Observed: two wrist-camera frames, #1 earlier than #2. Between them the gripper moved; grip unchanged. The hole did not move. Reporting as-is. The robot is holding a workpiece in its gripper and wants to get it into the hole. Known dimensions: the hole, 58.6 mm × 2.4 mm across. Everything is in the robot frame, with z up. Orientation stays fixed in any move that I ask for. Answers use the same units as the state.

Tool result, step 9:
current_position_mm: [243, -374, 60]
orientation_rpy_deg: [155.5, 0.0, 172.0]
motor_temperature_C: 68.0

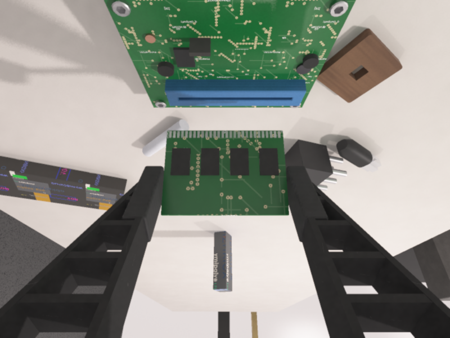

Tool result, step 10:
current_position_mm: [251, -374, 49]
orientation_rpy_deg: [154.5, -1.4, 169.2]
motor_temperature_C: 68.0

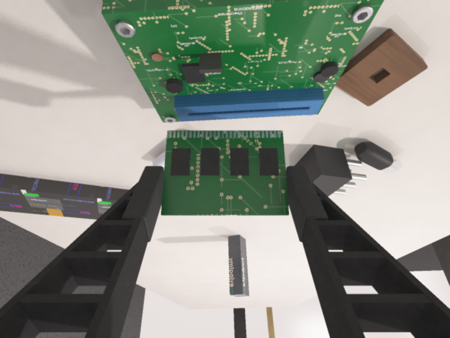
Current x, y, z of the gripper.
[251, -374, 49]
